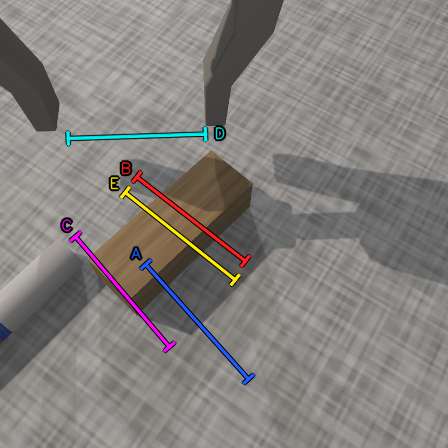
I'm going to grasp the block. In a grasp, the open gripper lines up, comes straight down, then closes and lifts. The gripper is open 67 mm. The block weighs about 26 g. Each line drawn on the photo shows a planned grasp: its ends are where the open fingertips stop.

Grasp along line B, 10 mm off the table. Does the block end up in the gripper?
Yes
